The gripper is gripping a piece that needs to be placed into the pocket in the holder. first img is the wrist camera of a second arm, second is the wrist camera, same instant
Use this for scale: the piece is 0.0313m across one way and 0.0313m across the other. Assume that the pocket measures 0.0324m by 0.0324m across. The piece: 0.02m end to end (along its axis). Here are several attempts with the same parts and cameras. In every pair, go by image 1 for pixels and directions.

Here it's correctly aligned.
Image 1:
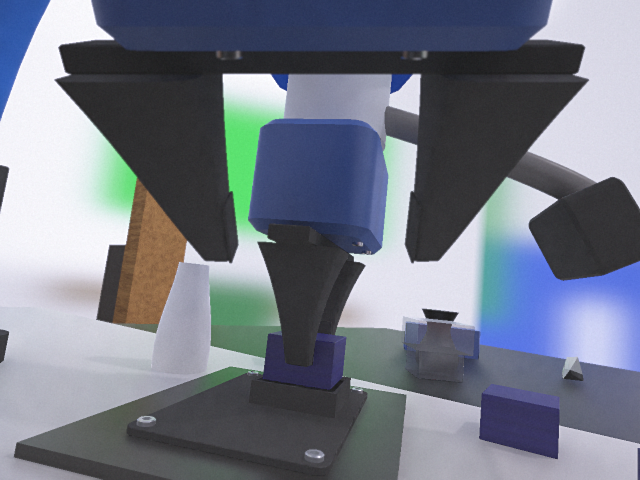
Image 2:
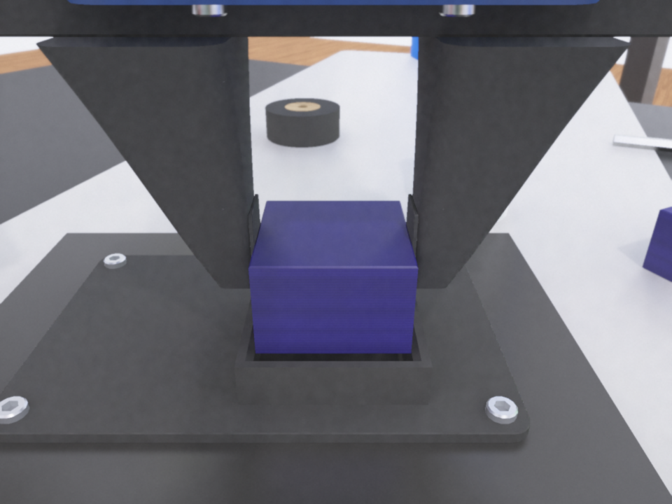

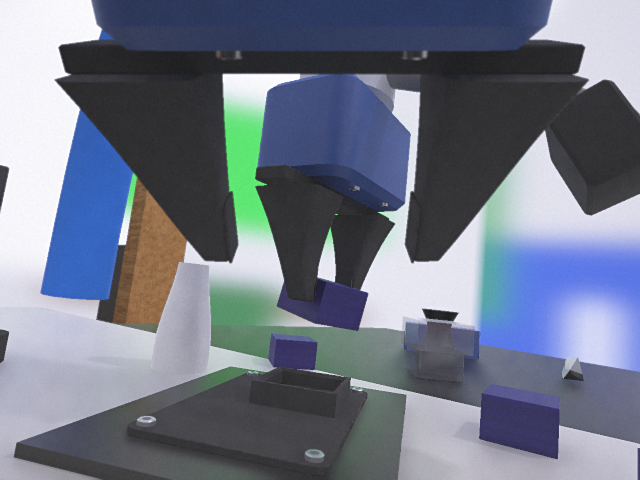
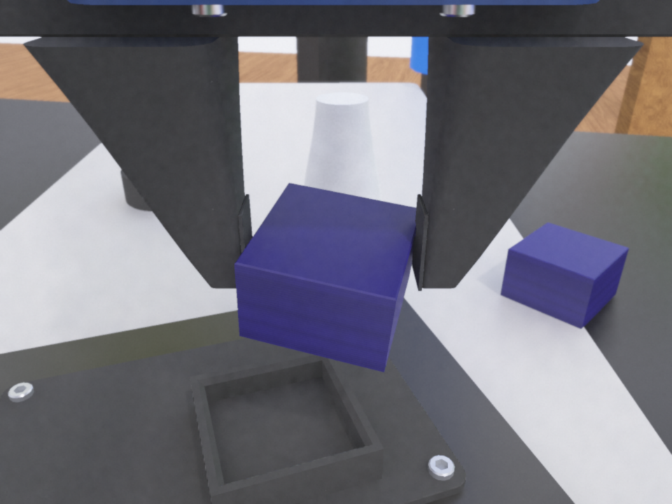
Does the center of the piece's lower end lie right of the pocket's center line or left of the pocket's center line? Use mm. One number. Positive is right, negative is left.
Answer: 2.8

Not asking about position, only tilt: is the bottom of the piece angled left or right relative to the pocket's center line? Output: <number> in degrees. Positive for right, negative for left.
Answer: -10

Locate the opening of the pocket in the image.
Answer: (304, 378)

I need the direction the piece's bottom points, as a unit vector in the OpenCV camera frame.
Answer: [-0.28, 0.96, -0.08]

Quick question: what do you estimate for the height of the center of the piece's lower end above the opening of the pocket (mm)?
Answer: 27.8 mm
